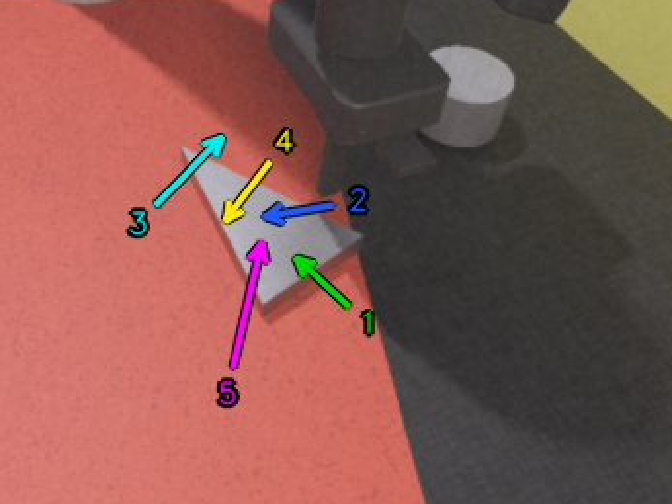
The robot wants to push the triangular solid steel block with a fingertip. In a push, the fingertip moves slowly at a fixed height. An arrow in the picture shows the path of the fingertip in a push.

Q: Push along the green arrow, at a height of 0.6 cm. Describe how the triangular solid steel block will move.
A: It slides along with almost no turn.
